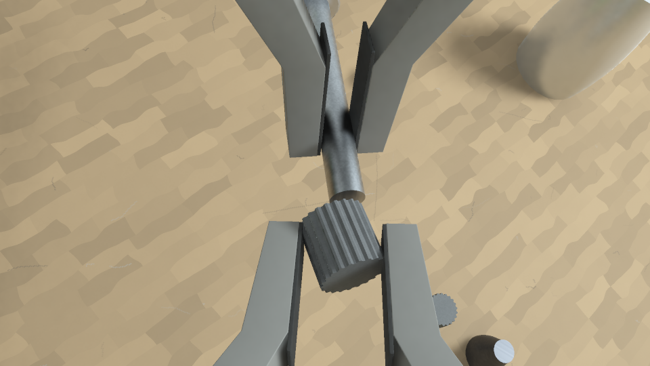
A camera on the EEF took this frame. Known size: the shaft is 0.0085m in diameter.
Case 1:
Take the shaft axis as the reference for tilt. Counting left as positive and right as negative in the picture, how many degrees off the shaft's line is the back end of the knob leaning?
-12°
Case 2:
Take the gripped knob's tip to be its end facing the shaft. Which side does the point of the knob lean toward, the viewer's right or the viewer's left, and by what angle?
The viewer's left, 12°
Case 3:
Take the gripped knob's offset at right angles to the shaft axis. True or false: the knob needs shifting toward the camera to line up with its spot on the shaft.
True
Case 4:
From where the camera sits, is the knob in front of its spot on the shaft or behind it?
behind
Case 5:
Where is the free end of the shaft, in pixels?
(347, 199)
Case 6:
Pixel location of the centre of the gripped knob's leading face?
(330, 217)
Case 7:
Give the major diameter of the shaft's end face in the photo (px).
36 px
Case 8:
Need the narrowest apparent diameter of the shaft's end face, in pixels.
17 px
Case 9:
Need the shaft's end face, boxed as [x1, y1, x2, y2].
[329, 190, 365, 208]
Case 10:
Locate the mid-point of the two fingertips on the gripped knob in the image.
(342, 237)
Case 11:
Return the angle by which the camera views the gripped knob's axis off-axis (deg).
65 degrees
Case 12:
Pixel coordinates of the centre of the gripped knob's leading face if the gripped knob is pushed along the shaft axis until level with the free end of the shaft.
(328, 204)
